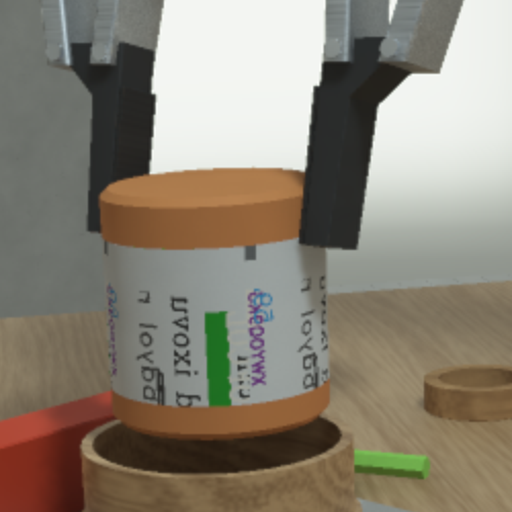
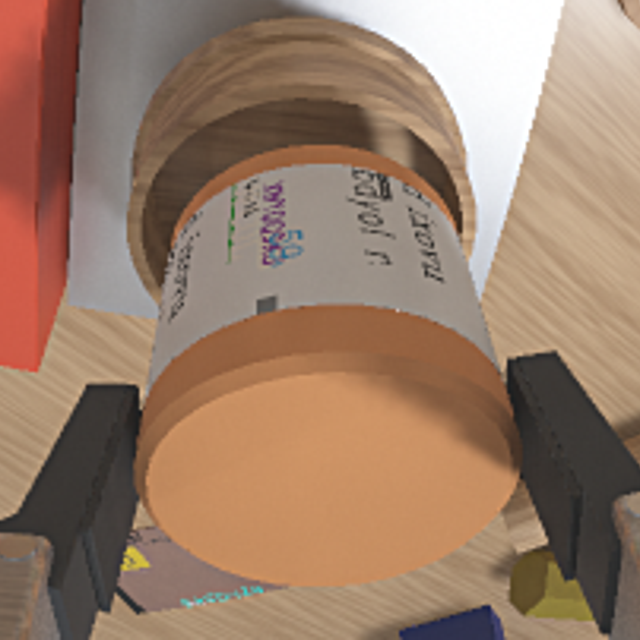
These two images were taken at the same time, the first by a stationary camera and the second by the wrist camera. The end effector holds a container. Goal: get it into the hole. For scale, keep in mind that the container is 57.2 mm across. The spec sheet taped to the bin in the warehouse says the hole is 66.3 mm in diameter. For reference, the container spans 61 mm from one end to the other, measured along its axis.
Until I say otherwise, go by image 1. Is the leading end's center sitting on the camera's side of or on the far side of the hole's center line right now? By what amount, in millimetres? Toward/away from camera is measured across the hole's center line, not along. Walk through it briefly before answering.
Image 1: leading end at (221, 412), hole at (216, 437)
Image 2: leading end at (314, 261), hole at (302, 239)
Let g be the gap along the axis, d the offset away from image 1's camera, and s the offset to the right in image 1
s ≈ 1.5 mm
In image 1 it looks 6.7 mm out along the axis: 0.96 g + 0.27 d = 6.7
In image 2 it looks 4.7 mm out along the axis: 0.58 g - 0.66 d - 0.47 s = 4.7
Solving: g = 7.4 mm, d = -1.6 mm
Final answer: 1.6 mm to the camera's side
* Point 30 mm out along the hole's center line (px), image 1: (211, 327)
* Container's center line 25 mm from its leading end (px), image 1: (216, 319)
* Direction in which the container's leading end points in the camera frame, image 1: [0.06, 0.95, 0.29]
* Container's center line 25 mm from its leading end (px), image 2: (320, 343)
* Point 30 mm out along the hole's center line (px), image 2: (306, 332)
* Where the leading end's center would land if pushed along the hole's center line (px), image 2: (313, 240)
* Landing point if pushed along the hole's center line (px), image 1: (222, 439)
